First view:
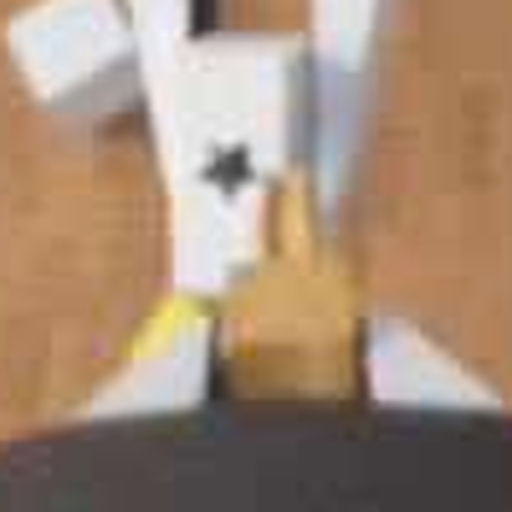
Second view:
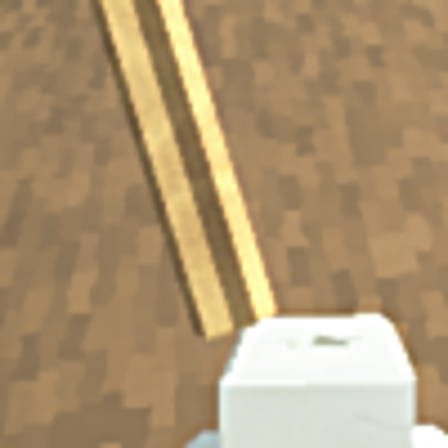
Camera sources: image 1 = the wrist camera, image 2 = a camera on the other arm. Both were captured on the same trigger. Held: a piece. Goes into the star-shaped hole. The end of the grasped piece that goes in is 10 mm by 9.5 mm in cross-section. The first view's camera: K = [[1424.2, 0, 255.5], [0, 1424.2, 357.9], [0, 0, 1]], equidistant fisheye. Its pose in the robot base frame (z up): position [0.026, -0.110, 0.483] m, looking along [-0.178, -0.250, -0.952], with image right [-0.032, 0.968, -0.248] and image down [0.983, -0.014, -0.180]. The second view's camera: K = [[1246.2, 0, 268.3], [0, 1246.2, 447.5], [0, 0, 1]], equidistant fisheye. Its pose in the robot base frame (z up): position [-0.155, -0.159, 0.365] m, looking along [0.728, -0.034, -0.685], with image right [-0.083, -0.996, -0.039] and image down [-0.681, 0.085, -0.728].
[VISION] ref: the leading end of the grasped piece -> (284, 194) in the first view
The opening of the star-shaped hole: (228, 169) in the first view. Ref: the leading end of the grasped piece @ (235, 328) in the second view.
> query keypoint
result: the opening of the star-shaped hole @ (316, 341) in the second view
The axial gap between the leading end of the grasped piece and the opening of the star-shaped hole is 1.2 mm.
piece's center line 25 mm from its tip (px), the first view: (285, 235)
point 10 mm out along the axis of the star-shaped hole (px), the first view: (209, 183)
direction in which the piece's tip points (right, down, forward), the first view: [0.01, -0.34, 0.94]
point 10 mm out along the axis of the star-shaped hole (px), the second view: (314, 254)
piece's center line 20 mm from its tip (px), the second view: (184, 165)
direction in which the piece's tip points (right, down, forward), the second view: [0.29, 0.93, 0.22]
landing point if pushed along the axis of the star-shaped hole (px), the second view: (236, 339)
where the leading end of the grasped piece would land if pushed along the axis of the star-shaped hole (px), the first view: (286, 192)

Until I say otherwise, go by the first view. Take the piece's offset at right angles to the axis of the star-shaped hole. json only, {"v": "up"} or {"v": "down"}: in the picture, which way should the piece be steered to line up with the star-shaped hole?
{"v": "up"}

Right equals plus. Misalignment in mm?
9.4 mm

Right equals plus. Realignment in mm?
-9.4 mm

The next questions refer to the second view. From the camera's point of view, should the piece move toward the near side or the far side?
Toward the near side.

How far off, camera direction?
3.6 mm too far from the camera.
